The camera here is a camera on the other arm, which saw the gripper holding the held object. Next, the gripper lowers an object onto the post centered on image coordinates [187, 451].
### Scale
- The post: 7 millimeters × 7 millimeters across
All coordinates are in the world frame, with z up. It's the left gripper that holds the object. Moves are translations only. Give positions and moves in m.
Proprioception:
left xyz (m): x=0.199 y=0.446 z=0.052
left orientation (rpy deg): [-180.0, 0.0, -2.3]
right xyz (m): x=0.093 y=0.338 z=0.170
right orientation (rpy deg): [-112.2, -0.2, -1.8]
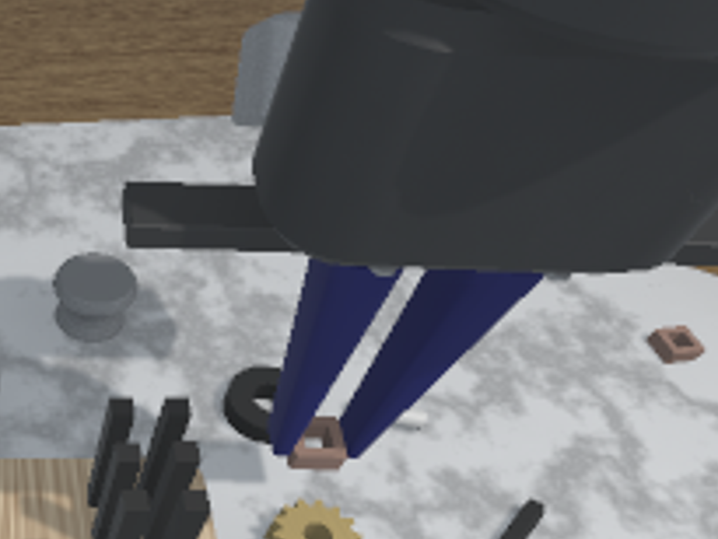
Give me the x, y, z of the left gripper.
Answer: x=0.199 y=0.446 z=0.052
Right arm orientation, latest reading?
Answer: [-112.2, -0.2, -1.8]
